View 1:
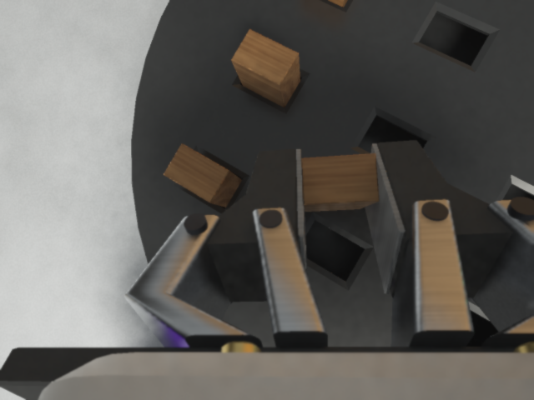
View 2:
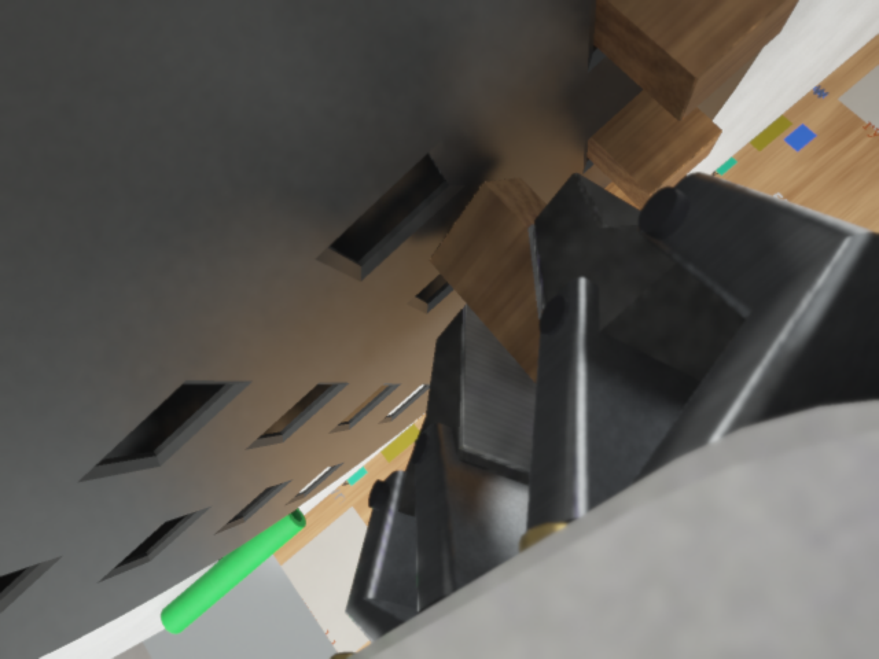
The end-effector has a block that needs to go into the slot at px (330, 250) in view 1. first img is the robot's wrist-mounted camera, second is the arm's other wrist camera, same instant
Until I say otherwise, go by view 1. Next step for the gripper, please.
Turn the block 33° clockwise, as seen from its back end. Shift the block 0.0188 m down in the image. Then slide it straight in.
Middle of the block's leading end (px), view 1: (330, 193)
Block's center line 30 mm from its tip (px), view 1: (339, 179)
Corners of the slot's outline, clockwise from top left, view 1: (315, 219), (365, 249), (346, 282), (296, 252)
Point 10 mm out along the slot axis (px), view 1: (332, 252)
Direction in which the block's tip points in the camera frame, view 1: [0.12, 0.09, 0.99]
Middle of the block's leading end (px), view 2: (473, 218)
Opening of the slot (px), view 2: (396, 219)
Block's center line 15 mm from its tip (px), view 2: (531, 281)
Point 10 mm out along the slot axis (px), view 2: (439, 268)
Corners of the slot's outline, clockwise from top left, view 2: (331, 252), (433, 157), (453, 189), (365, 271)
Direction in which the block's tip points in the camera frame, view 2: [-0.63, -0.75, 0.23]
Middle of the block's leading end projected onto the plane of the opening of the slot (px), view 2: (465, 210)
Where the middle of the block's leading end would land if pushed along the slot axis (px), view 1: (330, 194)
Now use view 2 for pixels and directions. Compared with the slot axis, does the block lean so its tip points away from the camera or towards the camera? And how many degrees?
0°
